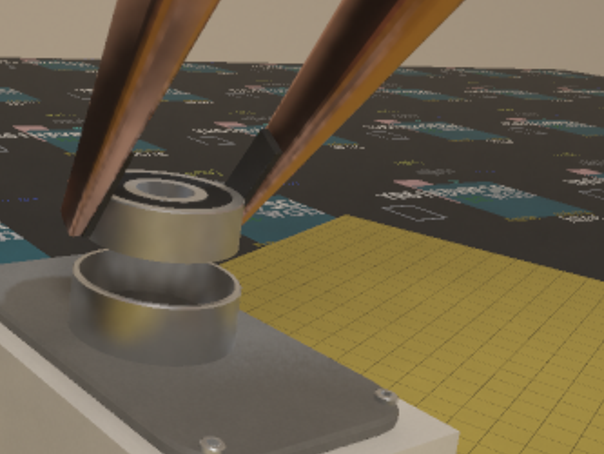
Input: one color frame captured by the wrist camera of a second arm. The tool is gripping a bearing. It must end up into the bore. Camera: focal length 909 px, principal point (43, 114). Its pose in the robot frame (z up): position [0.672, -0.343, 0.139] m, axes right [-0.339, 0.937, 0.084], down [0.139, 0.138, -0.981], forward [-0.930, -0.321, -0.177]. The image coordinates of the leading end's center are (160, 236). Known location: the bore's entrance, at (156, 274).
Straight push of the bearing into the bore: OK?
Yes. It's lined up and straight, so slide it straight in.

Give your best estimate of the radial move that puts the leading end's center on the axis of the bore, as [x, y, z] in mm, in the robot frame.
[0.2, 0.1, 0.0]

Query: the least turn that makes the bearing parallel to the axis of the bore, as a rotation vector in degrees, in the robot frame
[0, 0, 0]

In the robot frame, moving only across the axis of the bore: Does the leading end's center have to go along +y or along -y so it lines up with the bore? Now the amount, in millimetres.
+y, 0.1 mm
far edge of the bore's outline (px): (159, 250)
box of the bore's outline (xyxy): [79, 248, 234, 305]
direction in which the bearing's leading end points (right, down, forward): [-0.09, 0.98, 0.18]
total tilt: 0°
